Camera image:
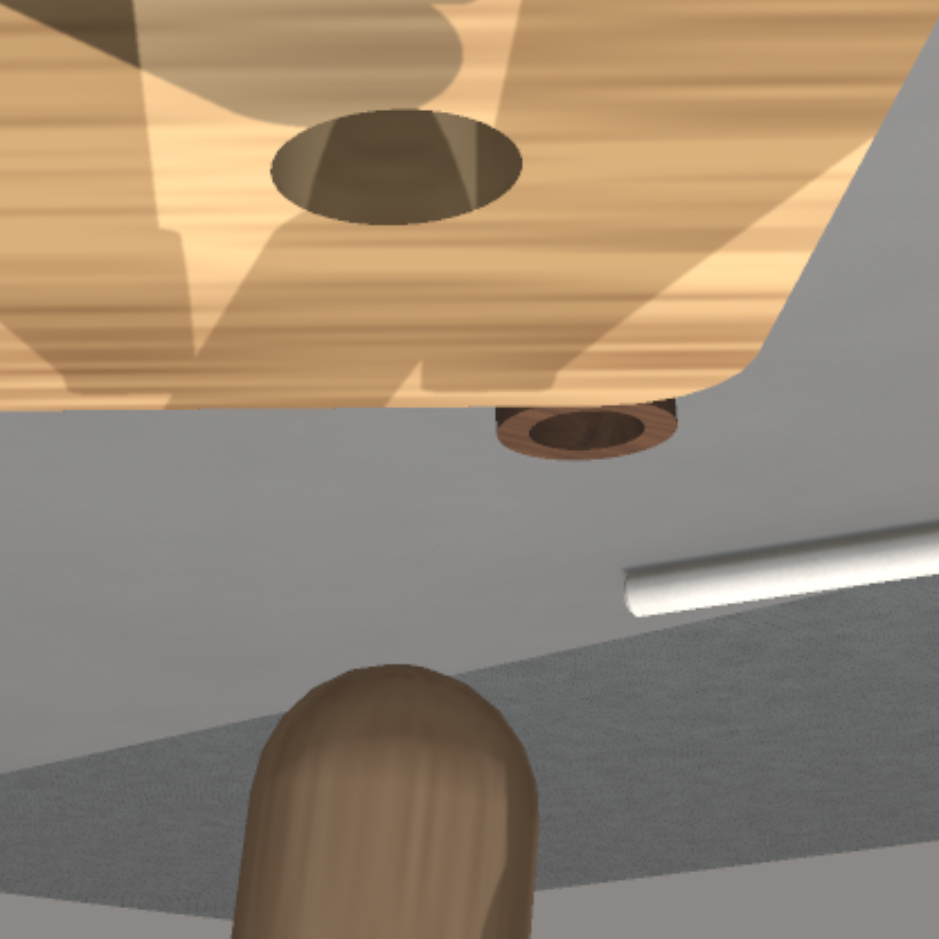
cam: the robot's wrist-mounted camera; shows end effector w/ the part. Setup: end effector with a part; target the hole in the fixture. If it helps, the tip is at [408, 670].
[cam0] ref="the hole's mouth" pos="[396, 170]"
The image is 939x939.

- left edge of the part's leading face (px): [380, 667]
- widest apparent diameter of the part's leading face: 56 px
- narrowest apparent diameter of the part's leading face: 12 px
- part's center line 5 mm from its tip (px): [396, 788]
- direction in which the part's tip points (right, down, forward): [0.13, -0.92, 0.36]
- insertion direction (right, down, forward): [0.00, -0.92, 0.39]
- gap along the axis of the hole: 25 mm
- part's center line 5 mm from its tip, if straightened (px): [412, 789]
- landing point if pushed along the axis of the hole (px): [392, 141]
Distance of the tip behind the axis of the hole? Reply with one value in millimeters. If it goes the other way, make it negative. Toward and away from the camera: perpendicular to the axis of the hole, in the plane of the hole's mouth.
-3
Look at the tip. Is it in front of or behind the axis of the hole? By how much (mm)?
in front, 3 mm
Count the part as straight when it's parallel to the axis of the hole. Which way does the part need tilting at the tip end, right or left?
Left
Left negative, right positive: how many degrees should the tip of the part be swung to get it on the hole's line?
-7.7°
